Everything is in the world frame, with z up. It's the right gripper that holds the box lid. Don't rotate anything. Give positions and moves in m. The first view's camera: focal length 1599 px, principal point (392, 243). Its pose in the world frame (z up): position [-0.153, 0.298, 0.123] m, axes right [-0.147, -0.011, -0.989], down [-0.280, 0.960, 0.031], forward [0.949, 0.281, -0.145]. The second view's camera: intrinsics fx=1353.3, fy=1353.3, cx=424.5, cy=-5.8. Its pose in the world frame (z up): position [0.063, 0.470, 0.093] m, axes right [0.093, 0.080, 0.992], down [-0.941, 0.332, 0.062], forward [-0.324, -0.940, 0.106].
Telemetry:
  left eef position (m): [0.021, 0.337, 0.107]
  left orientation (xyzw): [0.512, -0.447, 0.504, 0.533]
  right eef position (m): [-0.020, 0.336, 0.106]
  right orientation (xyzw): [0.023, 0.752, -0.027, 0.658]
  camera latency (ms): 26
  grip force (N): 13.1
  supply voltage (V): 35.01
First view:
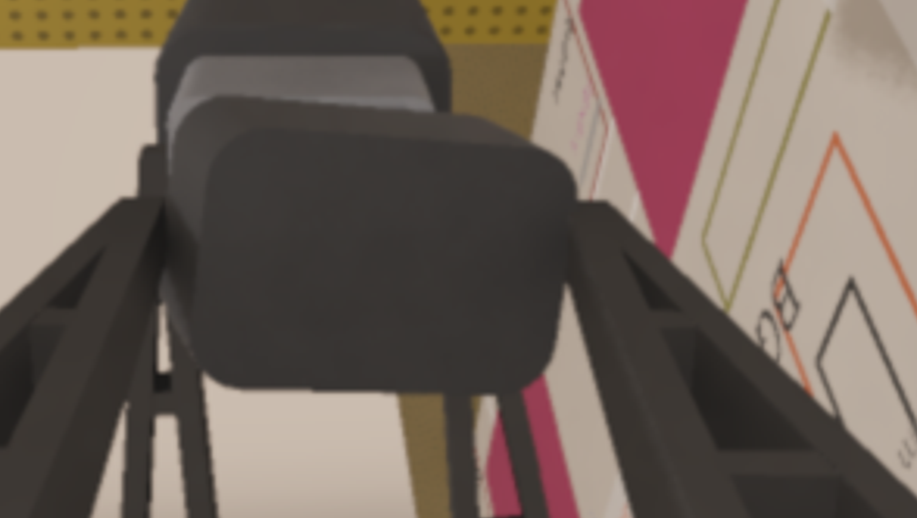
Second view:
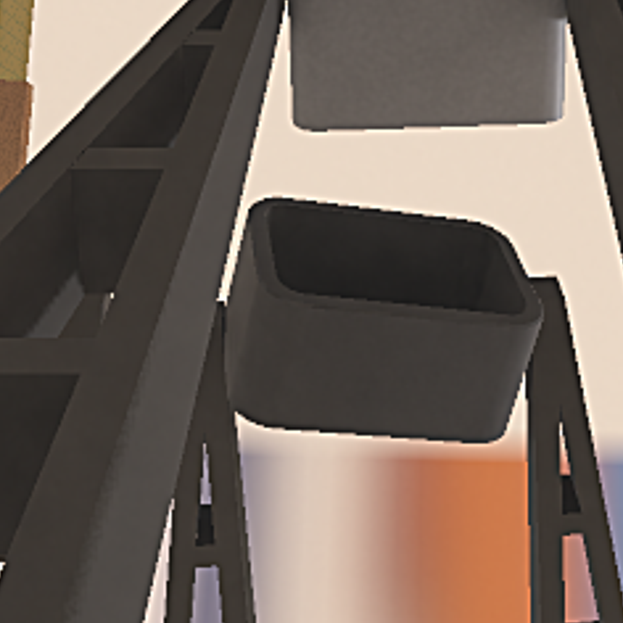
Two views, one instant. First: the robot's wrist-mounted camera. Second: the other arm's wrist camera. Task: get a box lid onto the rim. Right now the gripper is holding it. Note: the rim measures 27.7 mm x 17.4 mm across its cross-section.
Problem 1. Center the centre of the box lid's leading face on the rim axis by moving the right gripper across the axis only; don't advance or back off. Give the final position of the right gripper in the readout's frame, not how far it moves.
[-0.020, 0.337, 0.109]
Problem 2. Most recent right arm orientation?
[0.023, 0.752, -0.027, 0.658]
